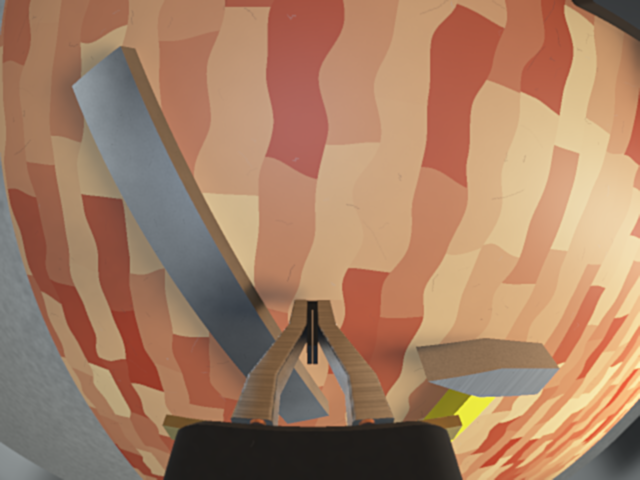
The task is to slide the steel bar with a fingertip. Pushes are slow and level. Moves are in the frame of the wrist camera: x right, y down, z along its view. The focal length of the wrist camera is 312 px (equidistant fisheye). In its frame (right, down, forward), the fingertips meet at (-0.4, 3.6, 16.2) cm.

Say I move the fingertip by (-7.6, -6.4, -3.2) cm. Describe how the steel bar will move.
It slides, and turns counterclockwise by about 10° (seen from above).

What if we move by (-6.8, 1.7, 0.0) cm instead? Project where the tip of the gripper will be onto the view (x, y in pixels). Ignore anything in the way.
(192, 334)
